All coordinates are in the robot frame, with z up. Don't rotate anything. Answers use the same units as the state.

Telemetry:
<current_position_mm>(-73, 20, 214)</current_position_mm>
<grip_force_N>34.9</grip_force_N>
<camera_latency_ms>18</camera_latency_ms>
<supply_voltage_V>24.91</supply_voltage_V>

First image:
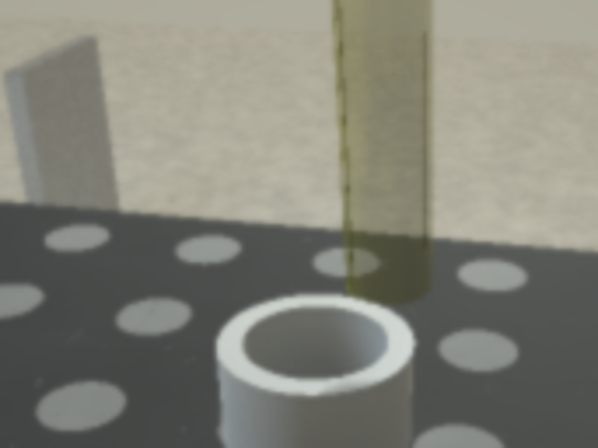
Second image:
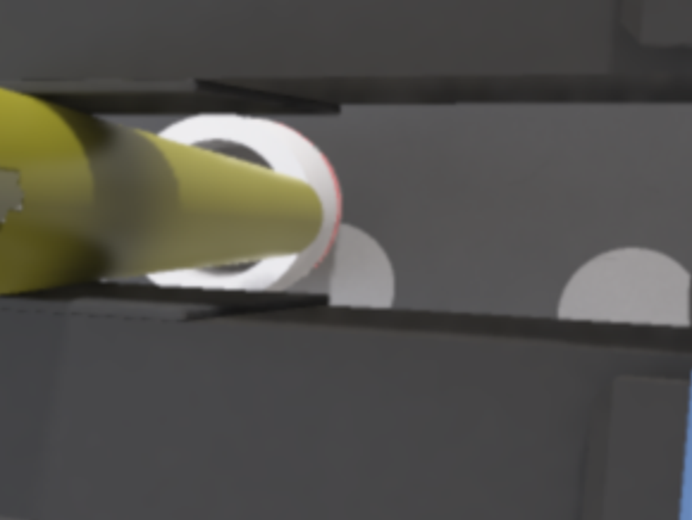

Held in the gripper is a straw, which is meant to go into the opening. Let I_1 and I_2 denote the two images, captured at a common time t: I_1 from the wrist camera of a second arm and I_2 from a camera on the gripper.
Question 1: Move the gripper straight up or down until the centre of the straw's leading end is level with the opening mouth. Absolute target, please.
(-73, 20, 205)
